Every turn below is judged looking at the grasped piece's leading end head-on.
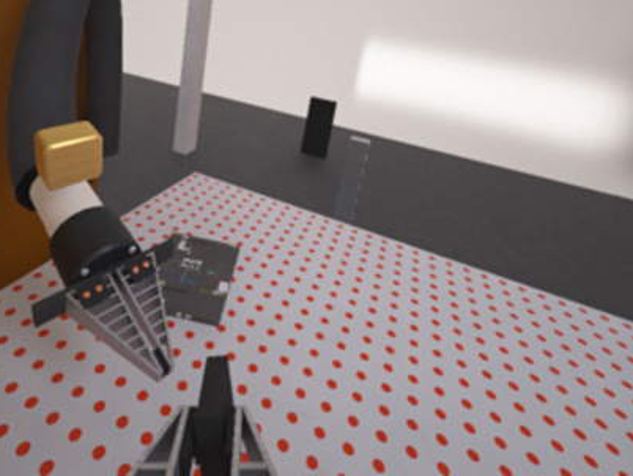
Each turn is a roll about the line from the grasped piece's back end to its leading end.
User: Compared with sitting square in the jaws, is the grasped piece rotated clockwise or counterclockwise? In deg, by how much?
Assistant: 6° clockwise
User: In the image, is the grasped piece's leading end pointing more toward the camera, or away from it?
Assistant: Away
